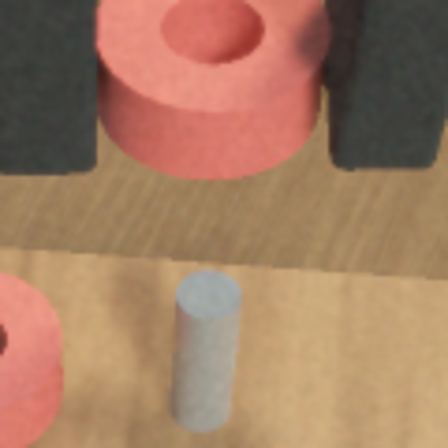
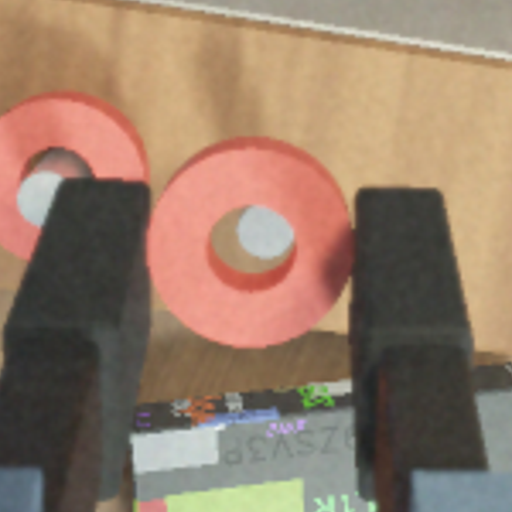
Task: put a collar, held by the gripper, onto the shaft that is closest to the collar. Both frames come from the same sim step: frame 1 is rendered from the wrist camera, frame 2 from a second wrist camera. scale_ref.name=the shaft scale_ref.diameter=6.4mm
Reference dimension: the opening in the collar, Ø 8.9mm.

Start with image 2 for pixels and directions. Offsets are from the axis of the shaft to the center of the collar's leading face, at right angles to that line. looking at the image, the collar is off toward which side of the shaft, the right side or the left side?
the left side
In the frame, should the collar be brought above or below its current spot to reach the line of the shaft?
Below
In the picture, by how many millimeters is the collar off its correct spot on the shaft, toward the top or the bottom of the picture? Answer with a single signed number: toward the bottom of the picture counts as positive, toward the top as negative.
-4.5 mm
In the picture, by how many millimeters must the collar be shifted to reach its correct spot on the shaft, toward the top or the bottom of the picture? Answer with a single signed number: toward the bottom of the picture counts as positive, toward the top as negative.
+4.5 mm
